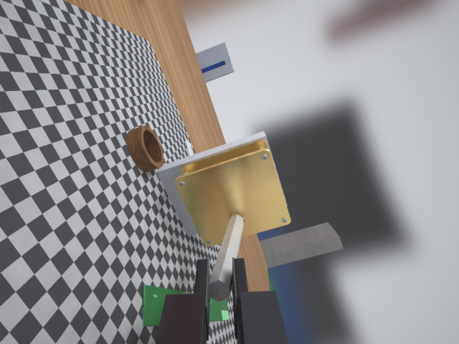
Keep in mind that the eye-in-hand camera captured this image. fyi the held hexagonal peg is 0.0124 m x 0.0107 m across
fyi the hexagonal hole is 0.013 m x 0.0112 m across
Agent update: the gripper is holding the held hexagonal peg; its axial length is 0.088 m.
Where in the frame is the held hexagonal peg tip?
(236, 221)
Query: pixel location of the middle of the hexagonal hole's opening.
(236, 220)
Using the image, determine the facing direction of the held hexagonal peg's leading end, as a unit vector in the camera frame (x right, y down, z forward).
[0.13, -0.20, 0.97]
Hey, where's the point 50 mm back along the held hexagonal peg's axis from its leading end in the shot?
(228, 252)
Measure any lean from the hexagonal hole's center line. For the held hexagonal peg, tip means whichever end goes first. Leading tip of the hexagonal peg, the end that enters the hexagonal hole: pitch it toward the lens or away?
Toward the lens
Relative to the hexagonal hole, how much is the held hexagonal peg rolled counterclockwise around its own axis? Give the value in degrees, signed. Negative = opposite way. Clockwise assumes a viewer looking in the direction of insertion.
-20
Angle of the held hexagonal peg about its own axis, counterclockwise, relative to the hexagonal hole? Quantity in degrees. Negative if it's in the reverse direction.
-20
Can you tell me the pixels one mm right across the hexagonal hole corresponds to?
1.2
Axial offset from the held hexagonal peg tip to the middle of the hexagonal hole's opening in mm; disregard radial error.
3.8 mm
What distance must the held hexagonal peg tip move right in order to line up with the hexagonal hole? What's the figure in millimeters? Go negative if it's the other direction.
-0.2
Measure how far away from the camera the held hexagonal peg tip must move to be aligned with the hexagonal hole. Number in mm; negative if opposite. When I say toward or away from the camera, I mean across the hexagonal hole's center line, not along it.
1.1
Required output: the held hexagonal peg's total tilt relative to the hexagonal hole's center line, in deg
13 deg
